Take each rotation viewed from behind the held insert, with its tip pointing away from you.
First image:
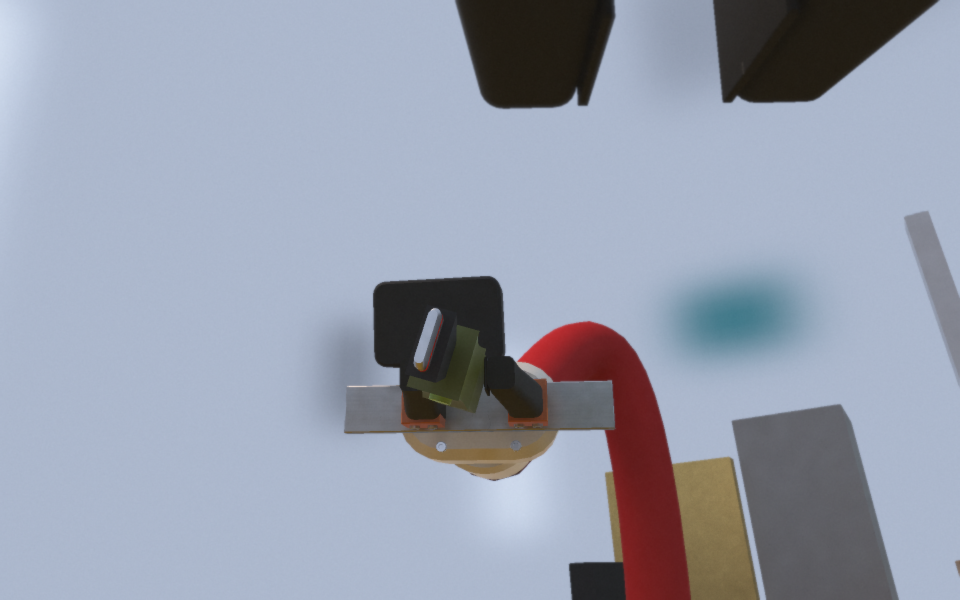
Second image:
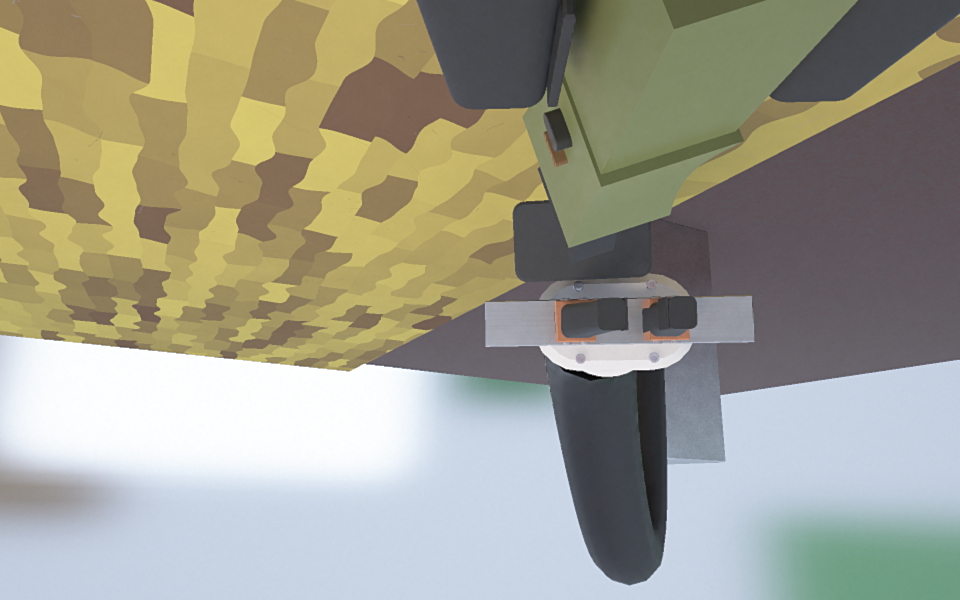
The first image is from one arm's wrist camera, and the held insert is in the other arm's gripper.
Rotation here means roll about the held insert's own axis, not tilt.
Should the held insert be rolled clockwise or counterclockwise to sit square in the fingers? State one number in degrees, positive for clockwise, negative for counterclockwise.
17

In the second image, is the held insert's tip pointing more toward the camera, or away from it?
away

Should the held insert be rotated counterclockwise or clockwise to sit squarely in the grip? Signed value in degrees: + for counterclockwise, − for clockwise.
-17
